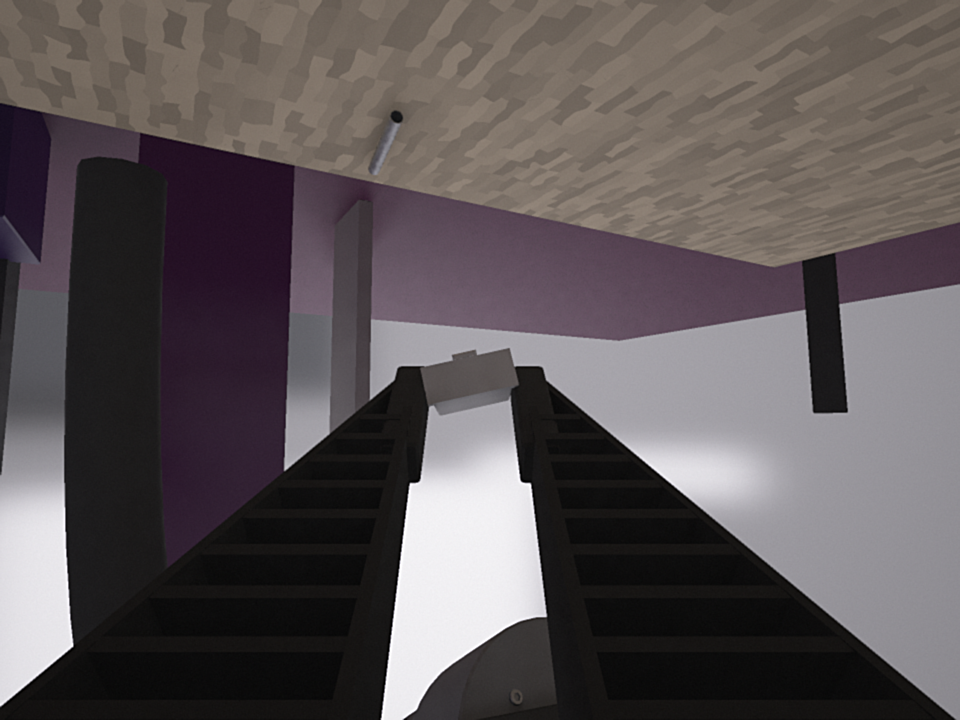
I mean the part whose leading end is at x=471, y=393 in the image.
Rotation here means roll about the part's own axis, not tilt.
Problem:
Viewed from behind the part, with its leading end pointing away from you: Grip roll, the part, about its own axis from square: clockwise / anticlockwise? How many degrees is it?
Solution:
13 degrees anticlockwise
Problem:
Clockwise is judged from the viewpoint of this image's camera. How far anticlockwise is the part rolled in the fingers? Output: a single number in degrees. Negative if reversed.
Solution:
13
